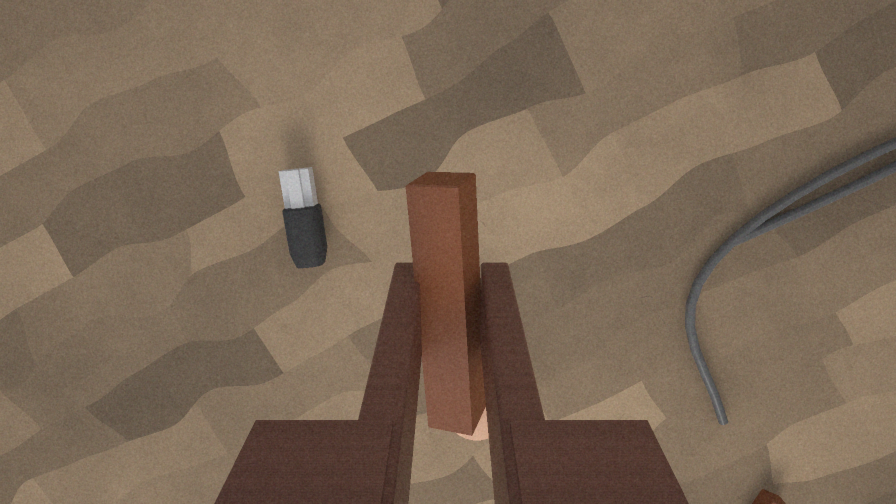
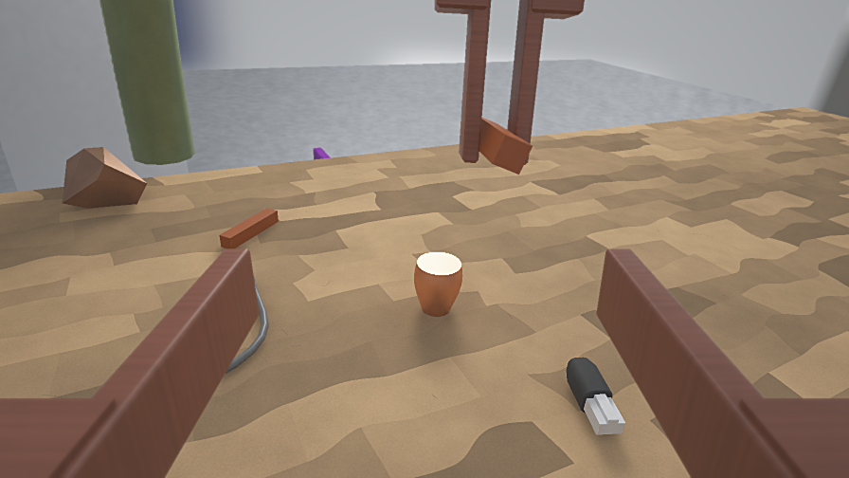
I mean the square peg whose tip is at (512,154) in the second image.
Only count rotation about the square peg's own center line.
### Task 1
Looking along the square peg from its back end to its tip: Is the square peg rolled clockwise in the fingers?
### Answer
No
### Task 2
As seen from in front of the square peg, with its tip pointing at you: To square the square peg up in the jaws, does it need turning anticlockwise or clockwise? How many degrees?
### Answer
Anticlockwise, 20 degrees
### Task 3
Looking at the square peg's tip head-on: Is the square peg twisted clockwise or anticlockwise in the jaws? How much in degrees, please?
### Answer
Clockwise, 20 degrees
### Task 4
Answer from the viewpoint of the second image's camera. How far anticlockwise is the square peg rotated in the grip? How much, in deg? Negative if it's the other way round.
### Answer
-20
